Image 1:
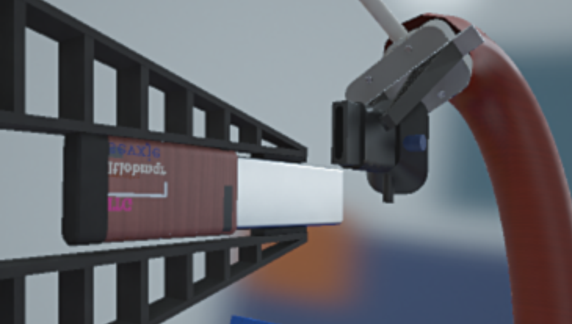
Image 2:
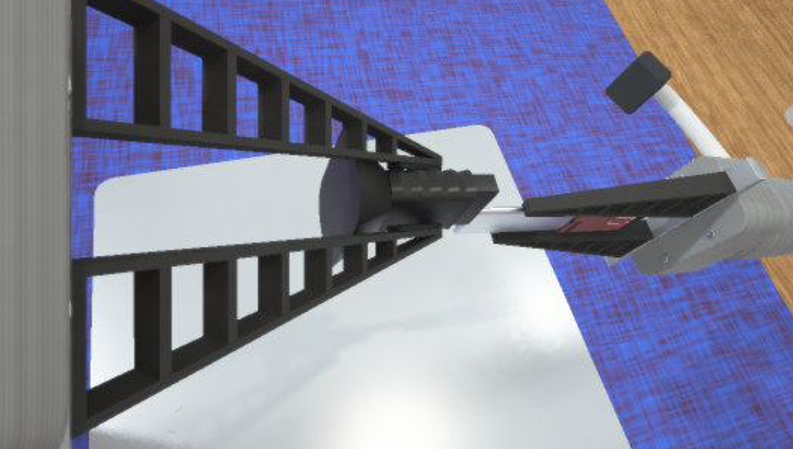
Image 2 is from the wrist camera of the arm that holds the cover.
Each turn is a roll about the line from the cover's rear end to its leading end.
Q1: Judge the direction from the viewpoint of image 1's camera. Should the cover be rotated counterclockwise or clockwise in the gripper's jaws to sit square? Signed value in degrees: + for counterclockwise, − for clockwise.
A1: 30
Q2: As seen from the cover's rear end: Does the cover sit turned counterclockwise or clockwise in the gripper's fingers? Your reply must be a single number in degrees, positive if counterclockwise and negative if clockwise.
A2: 30
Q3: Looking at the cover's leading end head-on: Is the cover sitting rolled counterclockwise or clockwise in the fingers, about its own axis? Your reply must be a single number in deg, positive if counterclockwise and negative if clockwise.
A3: -30
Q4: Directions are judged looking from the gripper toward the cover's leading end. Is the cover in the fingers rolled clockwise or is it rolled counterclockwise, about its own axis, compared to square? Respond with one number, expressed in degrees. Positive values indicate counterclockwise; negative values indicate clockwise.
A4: 30
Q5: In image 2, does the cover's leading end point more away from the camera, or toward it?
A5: Away
